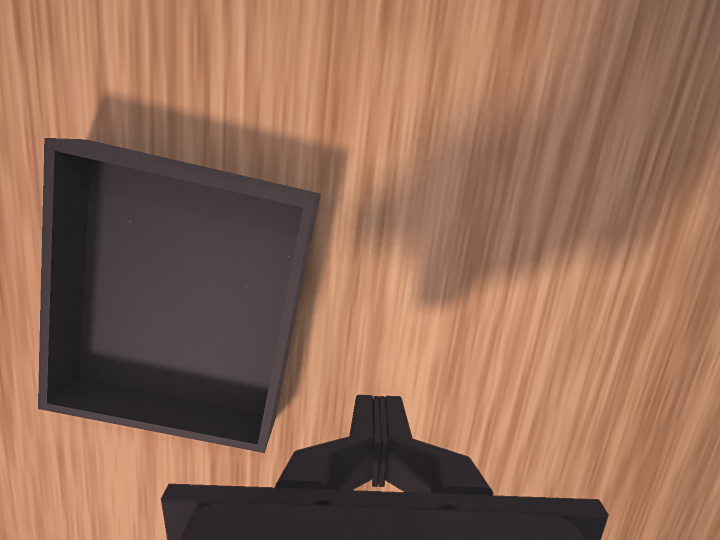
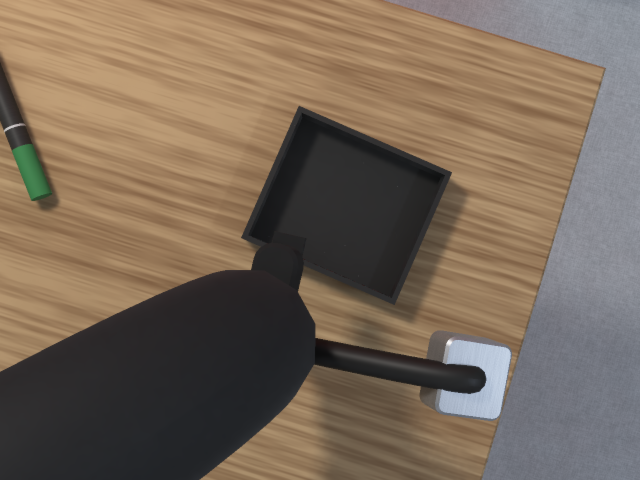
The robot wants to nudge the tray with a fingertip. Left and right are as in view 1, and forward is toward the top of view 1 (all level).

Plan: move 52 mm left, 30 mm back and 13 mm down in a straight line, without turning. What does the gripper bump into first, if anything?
Nothing
